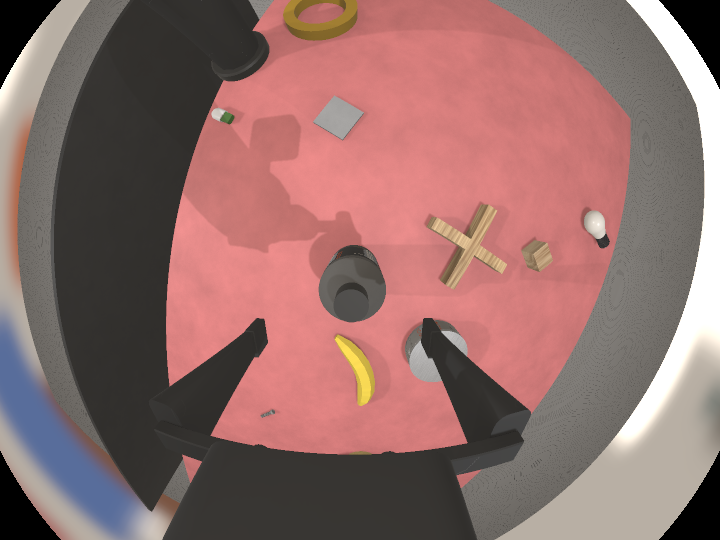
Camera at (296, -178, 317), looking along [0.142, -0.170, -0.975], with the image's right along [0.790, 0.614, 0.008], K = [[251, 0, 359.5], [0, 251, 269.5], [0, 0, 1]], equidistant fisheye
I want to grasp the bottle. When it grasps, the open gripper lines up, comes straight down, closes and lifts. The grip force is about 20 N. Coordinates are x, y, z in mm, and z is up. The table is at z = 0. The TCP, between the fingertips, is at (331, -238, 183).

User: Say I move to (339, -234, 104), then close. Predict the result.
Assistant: It's held firmly, and lifts cleanly.

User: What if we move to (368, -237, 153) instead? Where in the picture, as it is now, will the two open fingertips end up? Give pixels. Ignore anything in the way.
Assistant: (321, 340) and (447, 337)

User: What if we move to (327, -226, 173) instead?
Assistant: (275, 308) and (426, 307)
